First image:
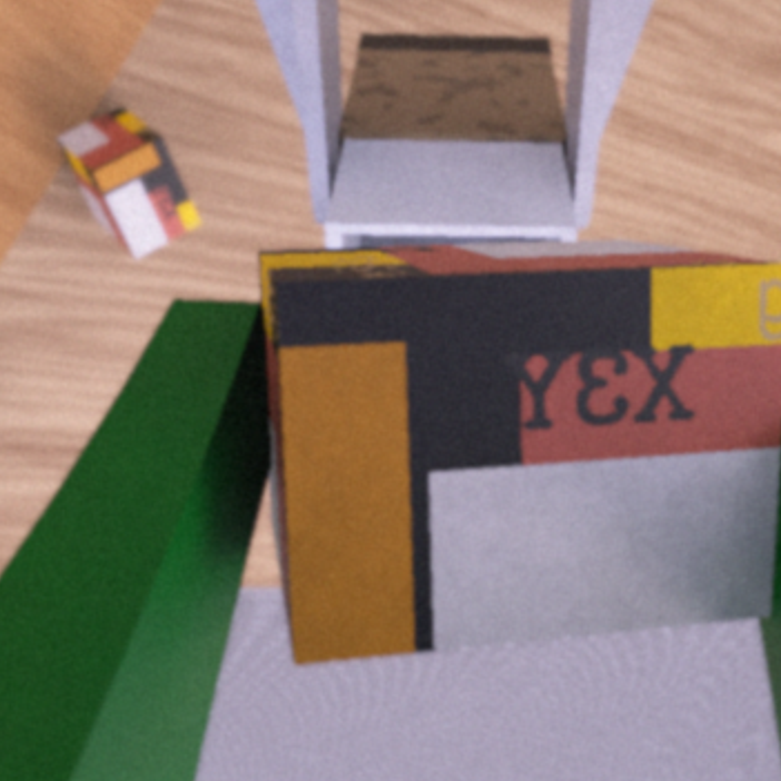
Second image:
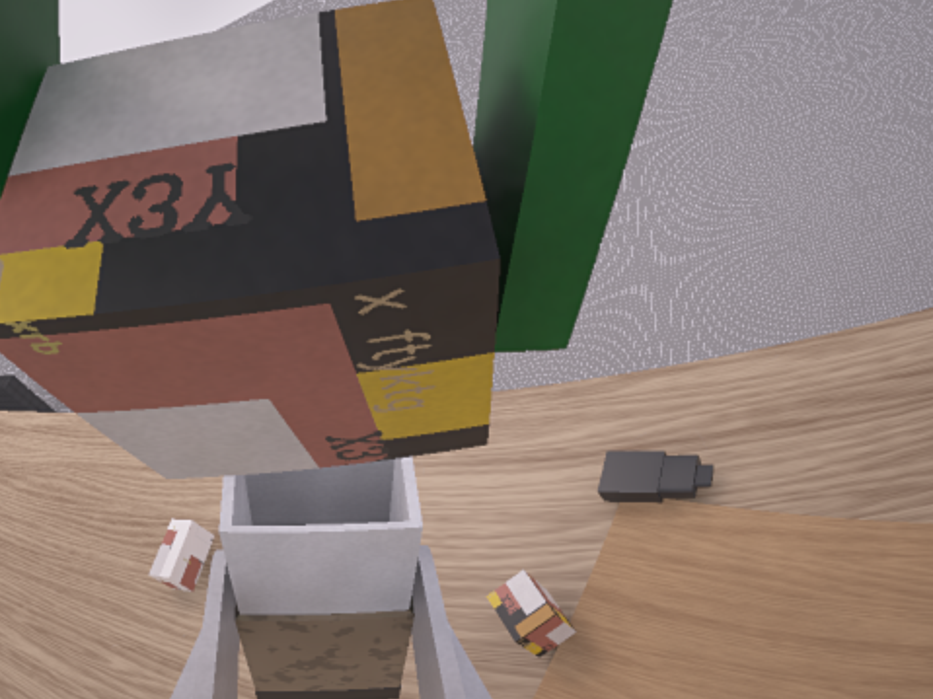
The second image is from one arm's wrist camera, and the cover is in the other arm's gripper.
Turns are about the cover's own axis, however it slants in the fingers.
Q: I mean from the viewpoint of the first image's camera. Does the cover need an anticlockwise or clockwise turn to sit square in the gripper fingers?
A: Clockwise
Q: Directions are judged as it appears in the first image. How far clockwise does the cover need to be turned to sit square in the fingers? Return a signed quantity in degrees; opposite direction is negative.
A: 3
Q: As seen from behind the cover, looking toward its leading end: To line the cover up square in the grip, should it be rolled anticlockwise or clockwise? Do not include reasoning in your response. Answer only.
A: Clockwise
